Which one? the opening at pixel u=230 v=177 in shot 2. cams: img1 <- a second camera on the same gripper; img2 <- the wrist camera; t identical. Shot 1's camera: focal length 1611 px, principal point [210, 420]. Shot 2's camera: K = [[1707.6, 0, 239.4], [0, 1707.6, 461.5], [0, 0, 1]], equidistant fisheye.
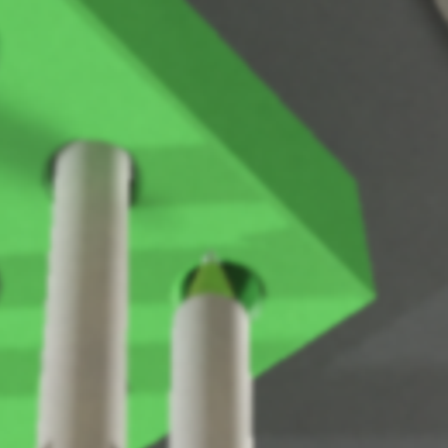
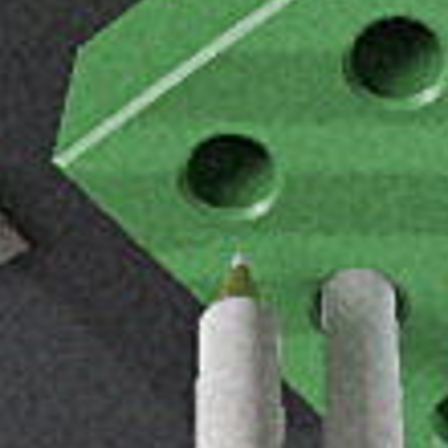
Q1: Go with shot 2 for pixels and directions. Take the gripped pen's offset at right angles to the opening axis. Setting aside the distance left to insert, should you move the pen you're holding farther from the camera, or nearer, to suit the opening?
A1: Nearer

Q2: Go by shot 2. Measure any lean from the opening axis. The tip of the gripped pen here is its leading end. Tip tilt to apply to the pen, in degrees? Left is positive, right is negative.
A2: -2°

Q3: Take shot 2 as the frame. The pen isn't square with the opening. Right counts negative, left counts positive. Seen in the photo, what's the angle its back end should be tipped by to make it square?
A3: 2°

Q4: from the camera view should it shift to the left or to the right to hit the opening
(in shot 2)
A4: to the left
